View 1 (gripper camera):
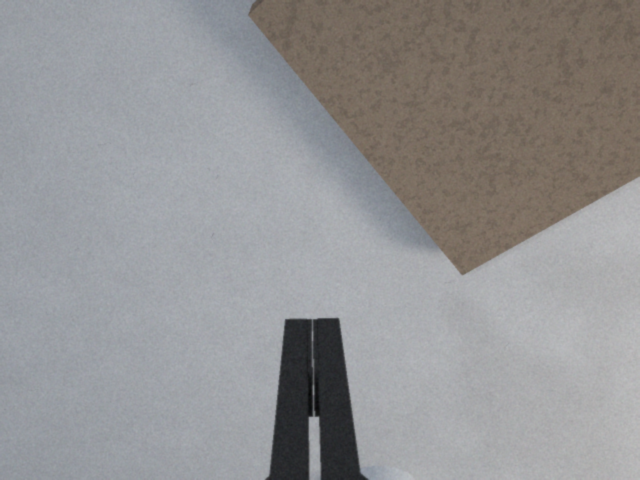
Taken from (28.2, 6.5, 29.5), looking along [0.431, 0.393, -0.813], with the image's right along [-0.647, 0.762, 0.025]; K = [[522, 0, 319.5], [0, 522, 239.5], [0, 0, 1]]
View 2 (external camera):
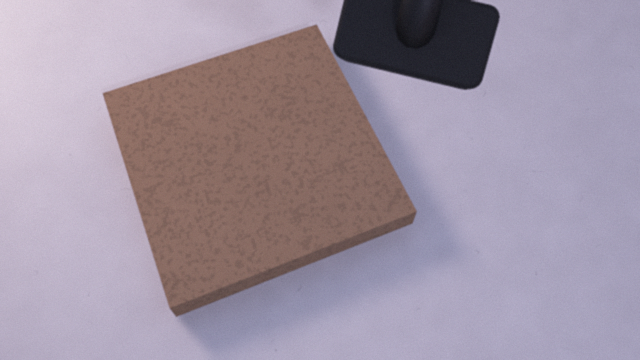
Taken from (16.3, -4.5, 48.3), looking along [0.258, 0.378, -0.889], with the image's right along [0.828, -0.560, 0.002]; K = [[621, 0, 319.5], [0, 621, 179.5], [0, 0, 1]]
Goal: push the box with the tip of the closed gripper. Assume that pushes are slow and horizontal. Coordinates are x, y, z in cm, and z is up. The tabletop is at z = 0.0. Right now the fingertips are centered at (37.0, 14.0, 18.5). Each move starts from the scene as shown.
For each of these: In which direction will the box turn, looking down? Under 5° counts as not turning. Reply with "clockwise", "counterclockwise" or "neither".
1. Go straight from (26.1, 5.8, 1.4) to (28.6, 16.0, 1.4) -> counterclockwise
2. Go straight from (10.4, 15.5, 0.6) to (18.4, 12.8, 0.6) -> counterclockwise
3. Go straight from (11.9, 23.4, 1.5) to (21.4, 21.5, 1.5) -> neither
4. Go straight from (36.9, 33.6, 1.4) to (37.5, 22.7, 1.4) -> clockwise
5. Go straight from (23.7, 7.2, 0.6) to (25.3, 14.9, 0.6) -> neither
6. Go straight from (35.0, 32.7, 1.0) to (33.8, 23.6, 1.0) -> clockwise
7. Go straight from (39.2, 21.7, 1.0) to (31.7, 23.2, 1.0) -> counterclockwise
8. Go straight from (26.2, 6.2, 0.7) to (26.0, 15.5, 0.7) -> neither
